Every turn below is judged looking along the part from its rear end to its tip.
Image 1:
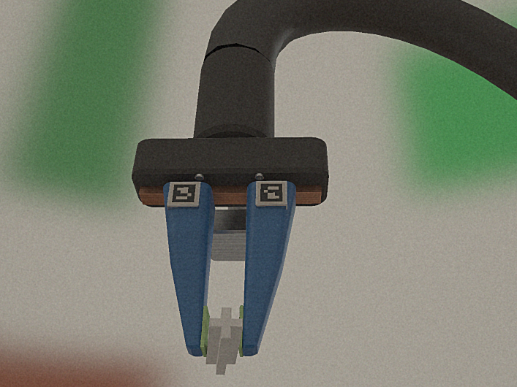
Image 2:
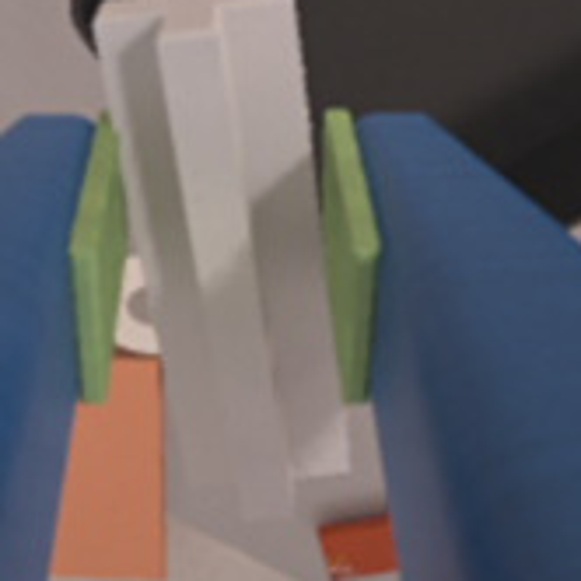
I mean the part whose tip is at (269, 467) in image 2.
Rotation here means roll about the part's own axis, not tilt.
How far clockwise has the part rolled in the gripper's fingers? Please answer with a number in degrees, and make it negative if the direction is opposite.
+2
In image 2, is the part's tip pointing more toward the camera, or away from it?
away
